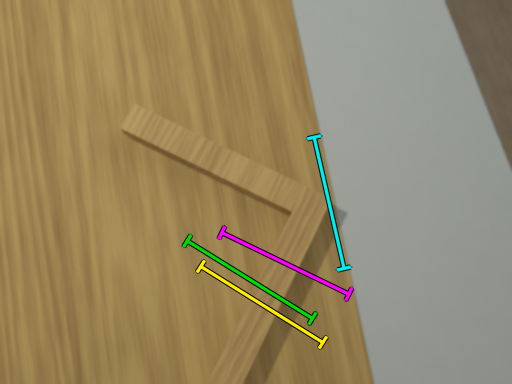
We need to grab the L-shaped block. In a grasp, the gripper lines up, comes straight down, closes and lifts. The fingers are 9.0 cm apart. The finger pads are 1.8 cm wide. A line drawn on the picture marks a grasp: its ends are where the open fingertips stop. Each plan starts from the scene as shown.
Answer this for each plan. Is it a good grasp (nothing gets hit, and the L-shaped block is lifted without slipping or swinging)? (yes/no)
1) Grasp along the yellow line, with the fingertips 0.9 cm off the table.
yes
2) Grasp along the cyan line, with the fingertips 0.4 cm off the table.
no
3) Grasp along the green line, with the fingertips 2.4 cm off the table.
no
